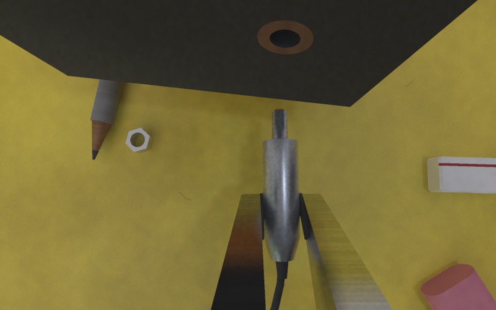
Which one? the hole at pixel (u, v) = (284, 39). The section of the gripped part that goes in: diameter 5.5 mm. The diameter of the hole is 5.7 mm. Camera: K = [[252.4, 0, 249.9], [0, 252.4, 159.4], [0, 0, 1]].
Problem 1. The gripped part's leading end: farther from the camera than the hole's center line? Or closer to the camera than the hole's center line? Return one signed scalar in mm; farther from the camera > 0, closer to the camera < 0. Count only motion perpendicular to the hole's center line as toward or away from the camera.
41
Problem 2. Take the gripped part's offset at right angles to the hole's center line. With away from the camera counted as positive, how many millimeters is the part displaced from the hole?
41 mm
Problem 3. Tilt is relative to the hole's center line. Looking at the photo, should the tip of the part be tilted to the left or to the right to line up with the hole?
To the right.
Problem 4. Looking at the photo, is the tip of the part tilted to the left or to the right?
To the left.
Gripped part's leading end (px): (279, 110)
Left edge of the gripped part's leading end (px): (273, 110)
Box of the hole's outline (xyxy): [269, 29, 300, 47]
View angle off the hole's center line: 58 degrees
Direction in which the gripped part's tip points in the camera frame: [0.00, -0.99, 0.12]
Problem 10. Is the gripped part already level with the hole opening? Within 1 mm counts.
Yes
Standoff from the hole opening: 0 mm
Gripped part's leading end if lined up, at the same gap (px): (284, 40)
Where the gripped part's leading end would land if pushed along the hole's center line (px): (279, 109)
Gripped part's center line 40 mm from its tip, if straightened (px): (266, 228)
